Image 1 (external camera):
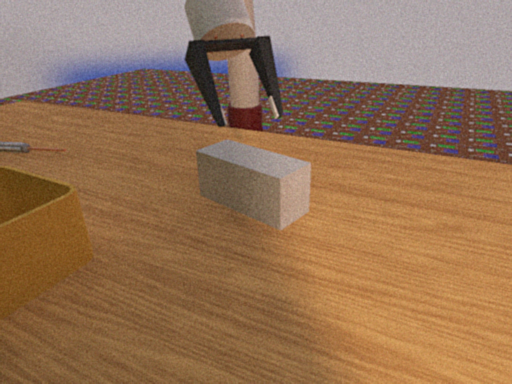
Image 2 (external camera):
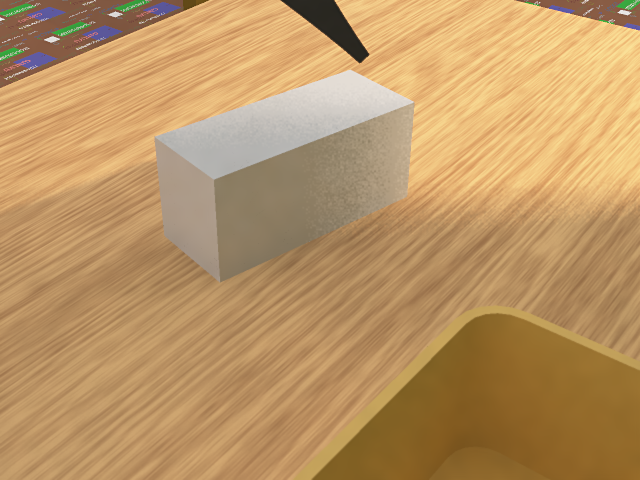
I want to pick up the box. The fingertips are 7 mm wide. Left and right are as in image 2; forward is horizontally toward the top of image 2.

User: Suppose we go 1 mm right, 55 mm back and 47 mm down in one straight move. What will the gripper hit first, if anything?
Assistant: Nothing
